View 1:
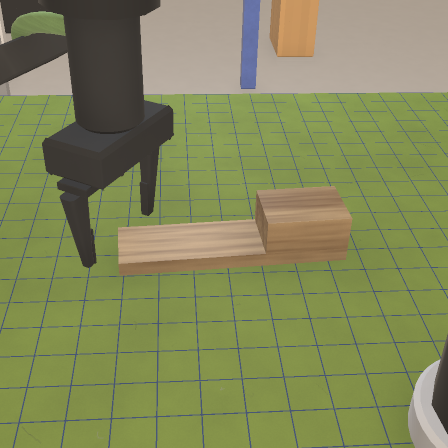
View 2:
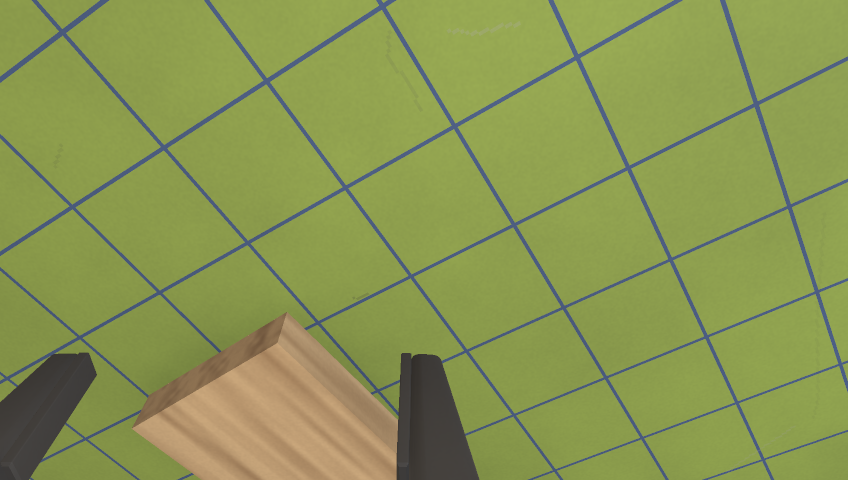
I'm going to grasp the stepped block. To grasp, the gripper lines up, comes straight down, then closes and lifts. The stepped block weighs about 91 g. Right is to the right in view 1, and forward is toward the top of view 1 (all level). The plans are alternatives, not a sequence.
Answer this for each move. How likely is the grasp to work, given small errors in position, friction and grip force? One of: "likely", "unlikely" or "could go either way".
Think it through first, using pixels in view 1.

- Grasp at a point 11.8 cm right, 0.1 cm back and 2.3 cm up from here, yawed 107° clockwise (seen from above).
Open fingertips: [247, 197] and [318, 234]
Their height above the table: 3.2 cm
Way in: clear.
The fingers overlap it by 0.5 cm from their tips.
They meet a corner or a slope.
That's too steep for friction to hold.
Answer: unlikely

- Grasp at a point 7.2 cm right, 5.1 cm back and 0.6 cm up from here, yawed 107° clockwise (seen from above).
Open fingertips: [182, 254] and [252, 299]
Their height above the table: 1.4 cm
Way in: clear.
Between the pads: nothing. They close 0.4 cm short of it.
Answer: unlikely

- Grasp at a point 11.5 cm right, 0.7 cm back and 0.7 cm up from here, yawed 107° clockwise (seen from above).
Open fingertips: [242, 219] and [312, 257]
Their height above the table: 1.6 cm
Way in: clear.
The fingers overlap it by 2.1 cm from their tips.
They meet a corner or a slope.
That's too steep for friction to hold.
Answer: unlikely

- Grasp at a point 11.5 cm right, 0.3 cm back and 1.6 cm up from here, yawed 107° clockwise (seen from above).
Open fingertips: [242, 206] and [312, 243]
Their height above the table: 2.5 cm
Way in: clear.
The fingers overlap it by 1.2 cm from their tips.
They meet a corner or a slope.
That's too steep for friction to hold.
Answer: unlikely

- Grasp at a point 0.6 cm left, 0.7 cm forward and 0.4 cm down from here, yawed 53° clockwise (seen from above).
Open fingertips: [68, 239] and [157, 232]
Their height above the table: 0.5 cm
Way in: a finger hits the stepped block at [157, 225].
Answer: unlikely

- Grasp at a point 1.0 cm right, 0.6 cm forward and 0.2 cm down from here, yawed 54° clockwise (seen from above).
Open fingertips: [88, 238] and [178, 232]
Their height above the table: 0.7 cm
Way in: a finger hits the stepped block at [178, 226].
Answer: unlikely
